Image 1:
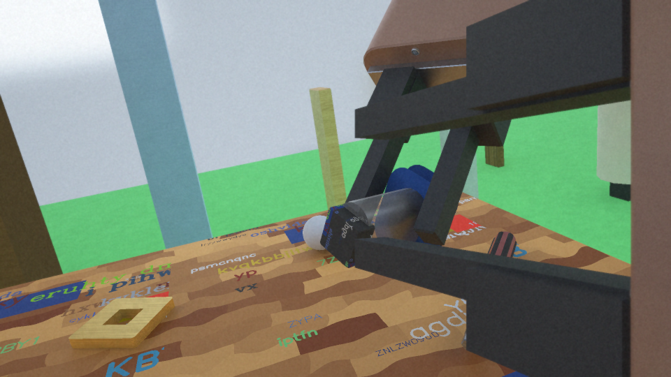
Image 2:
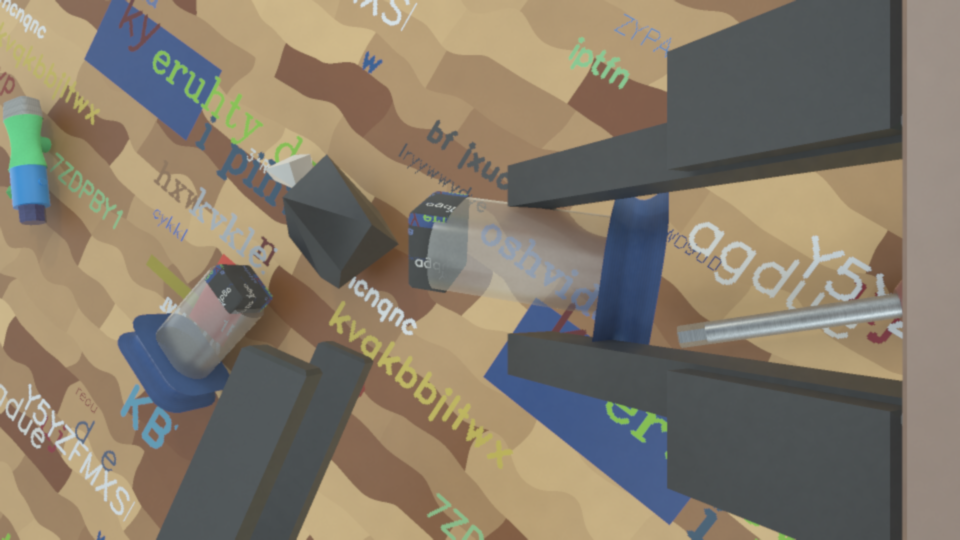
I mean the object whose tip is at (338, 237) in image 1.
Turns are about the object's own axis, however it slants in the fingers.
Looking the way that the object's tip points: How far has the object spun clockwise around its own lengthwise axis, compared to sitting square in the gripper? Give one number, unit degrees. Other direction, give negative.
-23
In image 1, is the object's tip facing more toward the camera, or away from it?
toward
